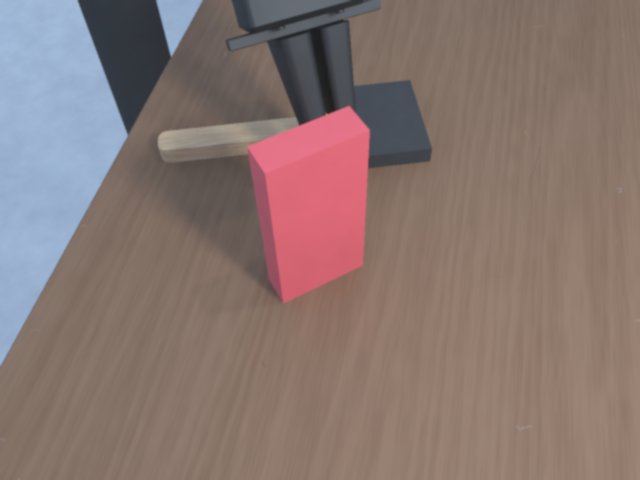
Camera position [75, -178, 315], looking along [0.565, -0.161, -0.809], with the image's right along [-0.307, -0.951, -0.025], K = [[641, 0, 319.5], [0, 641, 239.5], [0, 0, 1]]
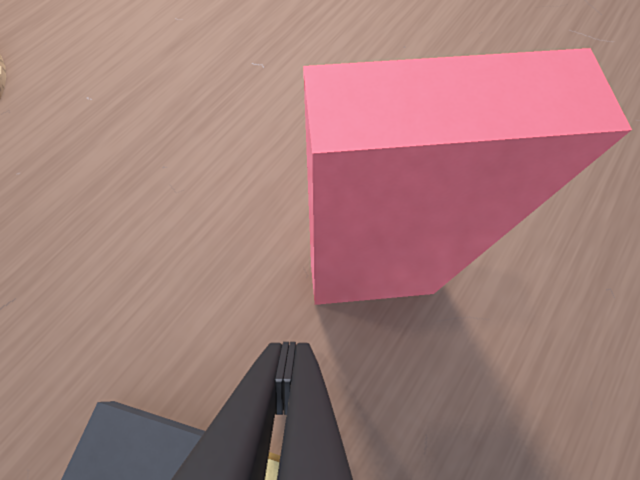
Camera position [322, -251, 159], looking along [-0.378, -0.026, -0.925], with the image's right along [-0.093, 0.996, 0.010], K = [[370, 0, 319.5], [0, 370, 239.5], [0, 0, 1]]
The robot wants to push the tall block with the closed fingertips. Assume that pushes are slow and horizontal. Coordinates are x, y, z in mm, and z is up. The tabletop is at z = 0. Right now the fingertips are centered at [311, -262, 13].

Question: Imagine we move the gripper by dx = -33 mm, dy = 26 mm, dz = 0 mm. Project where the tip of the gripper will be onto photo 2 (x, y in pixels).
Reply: [362, 278]

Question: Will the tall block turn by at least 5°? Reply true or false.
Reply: true

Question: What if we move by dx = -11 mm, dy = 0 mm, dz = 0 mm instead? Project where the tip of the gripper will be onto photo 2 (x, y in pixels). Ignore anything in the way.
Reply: [293, 326]

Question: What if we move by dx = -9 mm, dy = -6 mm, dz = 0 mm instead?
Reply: [277, 330]

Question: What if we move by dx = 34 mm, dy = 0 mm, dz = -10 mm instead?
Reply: [280, 453]

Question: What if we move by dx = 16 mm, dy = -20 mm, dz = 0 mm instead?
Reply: [229, 394]
